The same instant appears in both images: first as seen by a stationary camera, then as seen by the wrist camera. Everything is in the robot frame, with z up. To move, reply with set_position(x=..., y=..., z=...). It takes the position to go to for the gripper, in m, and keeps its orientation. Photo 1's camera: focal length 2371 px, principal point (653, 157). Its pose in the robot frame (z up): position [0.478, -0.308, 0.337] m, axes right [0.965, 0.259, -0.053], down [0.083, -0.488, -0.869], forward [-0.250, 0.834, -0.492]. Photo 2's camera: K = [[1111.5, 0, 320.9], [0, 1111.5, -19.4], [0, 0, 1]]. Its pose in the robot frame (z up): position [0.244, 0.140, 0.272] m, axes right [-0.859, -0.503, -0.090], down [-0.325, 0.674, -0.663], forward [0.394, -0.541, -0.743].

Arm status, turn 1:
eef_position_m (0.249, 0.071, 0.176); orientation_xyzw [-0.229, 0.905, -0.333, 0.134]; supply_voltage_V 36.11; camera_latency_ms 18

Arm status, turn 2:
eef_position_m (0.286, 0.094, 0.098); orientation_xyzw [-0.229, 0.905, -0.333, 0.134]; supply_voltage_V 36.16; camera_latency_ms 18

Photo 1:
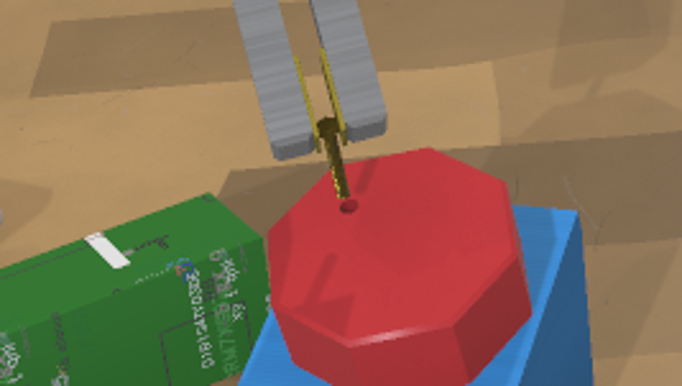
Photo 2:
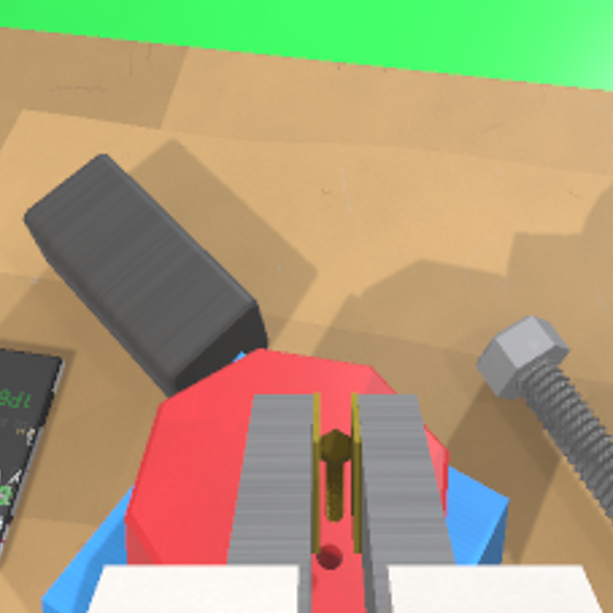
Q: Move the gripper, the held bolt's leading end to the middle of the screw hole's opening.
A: set_position(x=0.285, y=0.099, z=0.092)
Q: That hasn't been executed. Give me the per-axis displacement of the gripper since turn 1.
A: (0.037, 0.023, -0.078)
